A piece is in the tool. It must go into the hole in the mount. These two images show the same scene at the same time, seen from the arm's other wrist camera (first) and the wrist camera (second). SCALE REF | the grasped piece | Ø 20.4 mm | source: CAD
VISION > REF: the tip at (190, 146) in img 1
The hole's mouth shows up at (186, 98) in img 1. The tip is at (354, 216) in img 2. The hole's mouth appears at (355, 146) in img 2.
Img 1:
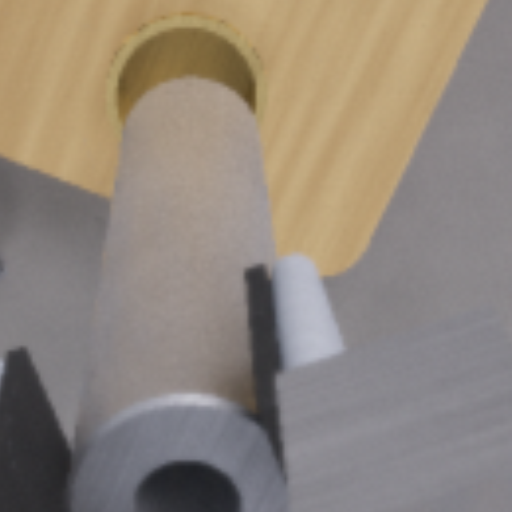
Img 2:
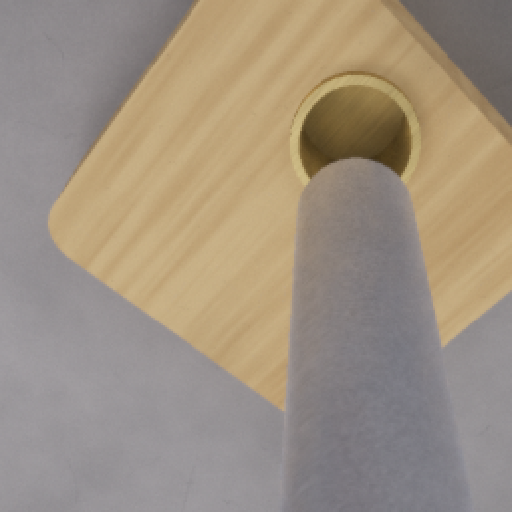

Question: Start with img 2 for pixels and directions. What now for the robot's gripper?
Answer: Shift the piece 1 mm right. Then push it straight in.

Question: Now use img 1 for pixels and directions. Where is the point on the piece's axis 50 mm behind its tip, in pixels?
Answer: (189, 260)

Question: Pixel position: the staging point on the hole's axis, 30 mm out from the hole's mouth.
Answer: (185, 146)

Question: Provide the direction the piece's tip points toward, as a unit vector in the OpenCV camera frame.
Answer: [0.04, -0.43, 0.90]

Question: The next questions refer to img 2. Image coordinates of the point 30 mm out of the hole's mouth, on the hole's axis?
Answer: (360, 206)

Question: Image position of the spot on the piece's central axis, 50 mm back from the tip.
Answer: (366, 382)

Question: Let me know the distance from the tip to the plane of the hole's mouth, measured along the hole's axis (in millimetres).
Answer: 33 mm

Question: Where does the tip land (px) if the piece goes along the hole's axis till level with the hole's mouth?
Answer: (349, 148)

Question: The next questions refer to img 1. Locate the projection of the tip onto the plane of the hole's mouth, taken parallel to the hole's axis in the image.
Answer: (191, 92)
